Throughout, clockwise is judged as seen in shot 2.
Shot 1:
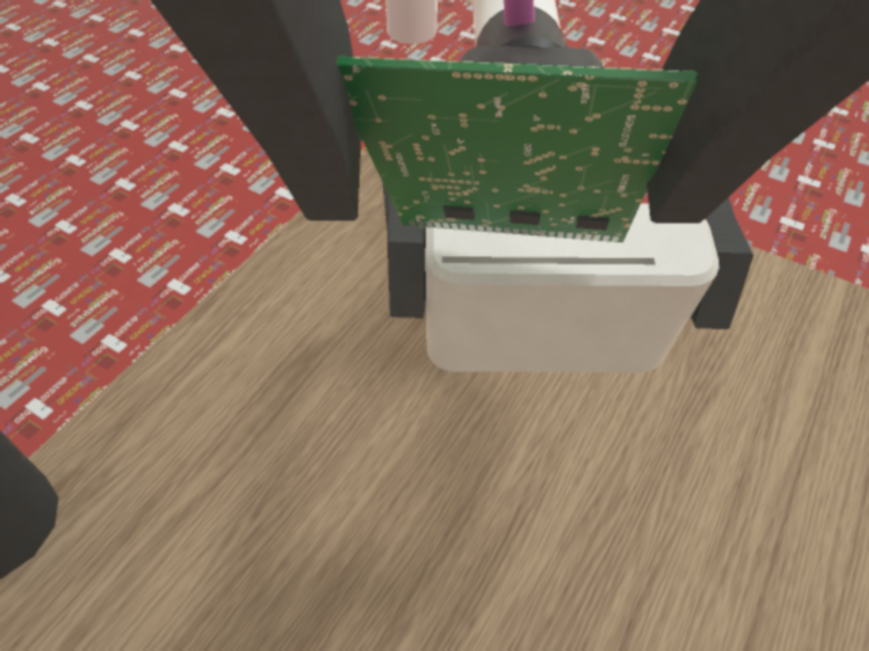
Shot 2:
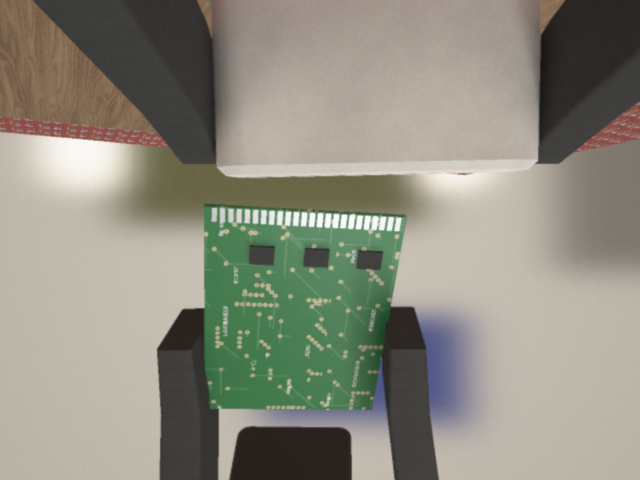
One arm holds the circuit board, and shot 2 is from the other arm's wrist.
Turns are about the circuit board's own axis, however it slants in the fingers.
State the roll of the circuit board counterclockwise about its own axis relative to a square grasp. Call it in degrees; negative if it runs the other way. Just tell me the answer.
7.0
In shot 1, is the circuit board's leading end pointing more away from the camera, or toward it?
away
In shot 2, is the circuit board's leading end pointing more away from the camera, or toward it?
toward
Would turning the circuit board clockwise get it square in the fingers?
yes
